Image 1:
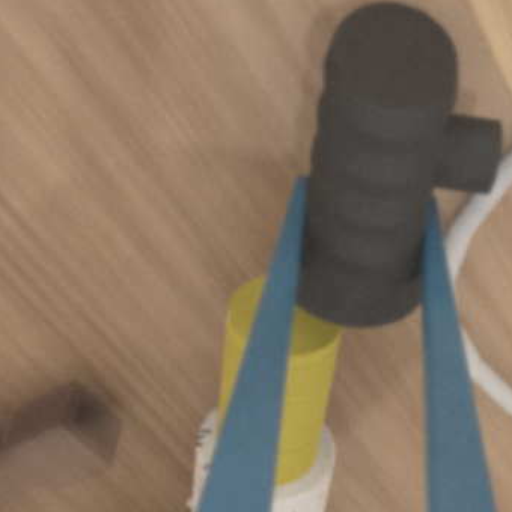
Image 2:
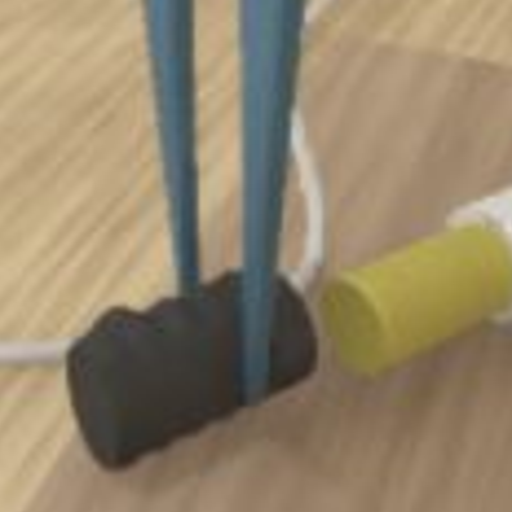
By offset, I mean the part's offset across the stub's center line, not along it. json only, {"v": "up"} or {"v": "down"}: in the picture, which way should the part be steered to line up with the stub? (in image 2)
{"v": "down"}
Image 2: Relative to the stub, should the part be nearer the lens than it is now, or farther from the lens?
Nearer
